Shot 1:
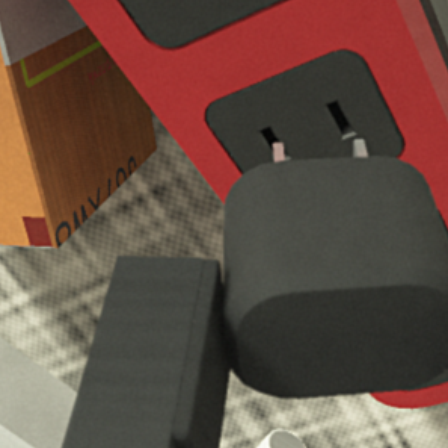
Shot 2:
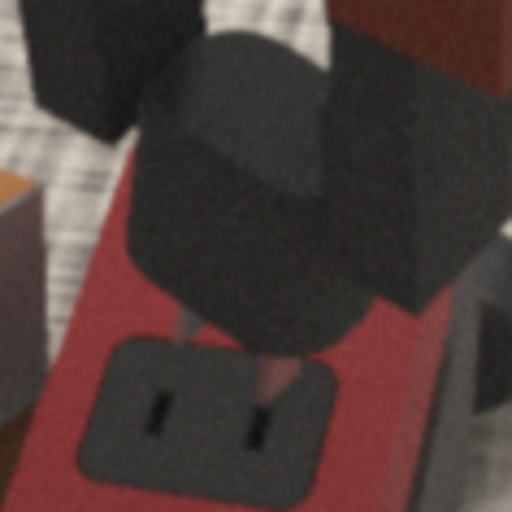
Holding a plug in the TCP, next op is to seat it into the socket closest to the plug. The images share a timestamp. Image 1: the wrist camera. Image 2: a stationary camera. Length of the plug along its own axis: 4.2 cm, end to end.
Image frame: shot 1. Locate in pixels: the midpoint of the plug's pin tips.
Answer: (318, 157)
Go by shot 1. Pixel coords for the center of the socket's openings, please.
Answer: (306, 132)
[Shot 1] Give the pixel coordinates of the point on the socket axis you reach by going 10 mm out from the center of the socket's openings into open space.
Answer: (303, 170)
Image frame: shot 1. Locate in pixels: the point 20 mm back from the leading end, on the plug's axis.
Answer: (331, 233)
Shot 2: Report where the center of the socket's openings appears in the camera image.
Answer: (208, 420)
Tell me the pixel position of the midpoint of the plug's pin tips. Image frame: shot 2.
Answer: (234, 359)
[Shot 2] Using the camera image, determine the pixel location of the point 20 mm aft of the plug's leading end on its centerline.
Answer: (253, 247)
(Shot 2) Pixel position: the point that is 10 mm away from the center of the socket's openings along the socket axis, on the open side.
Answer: (202, 368)
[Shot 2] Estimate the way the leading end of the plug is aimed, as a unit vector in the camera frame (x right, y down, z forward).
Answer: [-0.05, 0.68, 0.74]
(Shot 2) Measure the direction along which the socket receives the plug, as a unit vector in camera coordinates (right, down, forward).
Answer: [0.12, 0.67, 0.73]
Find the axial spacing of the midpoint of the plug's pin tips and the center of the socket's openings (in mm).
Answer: 10.6
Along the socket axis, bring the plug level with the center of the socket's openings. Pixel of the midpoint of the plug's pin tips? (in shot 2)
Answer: (239, 414)
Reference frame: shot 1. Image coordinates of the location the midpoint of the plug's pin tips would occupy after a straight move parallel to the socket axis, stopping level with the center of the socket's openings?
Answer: (321, 118)
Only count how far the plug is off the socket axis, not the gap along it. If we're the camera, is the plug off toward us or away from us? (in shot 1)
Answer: toward us
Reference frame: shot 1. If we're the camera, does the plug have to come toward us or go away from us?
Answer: away from us
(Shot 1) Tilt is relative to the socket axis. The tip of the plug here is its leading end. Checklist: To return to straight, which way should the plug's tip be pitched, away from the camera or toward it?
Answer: The tip should be pitched 7° toward the camera.
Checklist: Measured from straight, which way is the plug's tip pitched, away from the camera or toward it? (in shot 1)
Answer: The tip is pitched 7° away from the camera.
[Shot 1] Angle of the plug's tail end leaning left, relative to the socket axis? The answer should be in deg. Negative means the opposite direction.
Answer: -7
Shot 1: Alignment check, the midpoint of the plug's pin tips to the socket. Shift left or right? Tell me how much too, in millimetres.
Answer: 2.3 mm left
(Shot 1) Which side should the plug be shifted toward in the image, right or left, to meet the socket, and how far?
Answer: Left, 2.3 mm
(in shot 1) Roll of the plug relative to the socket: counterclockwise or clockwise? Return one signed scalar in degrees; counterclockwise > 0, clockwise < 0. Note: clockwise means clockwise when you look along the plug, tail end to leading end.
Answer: -26
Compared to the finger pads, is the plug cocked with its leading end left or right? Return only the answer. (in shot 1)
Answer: Left
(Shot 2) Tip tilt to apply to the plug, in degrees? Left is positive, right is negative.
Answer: -10°
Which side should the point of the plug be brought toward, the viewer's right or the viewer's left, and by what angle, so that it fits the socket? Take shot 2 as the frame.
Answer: The viewer's right, 10°
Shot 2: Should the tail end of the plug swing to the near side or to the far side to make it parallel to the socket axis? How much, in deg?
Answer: 1 degree to the far side
